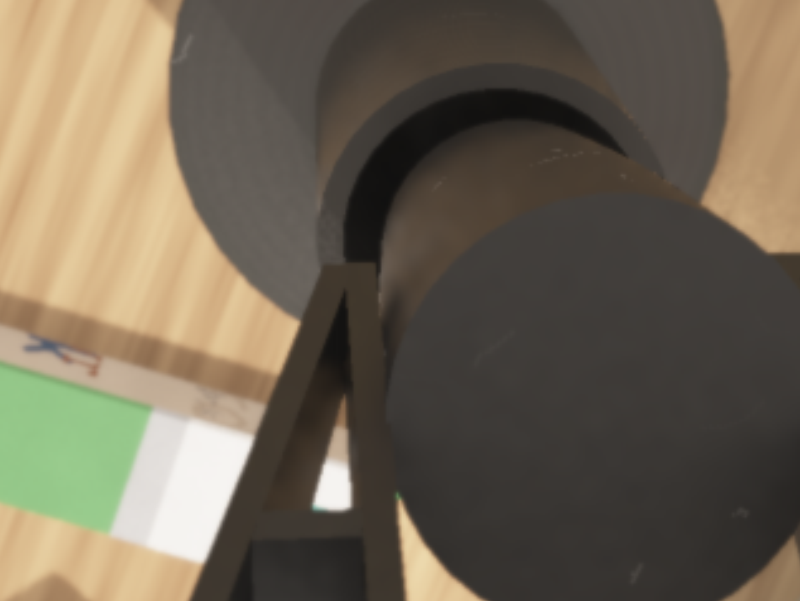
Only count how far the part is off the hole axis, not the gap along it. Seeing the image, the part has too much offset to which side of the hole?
The right

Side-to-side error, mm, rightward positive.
1.0 mm

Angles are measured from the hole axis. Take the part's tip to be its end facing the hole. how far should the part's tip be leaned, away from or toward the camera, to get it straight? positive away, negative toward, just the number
-5°

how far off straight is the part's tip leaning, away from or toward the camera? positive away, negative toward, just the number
+5°

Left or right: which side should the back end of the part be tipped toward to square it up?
Left
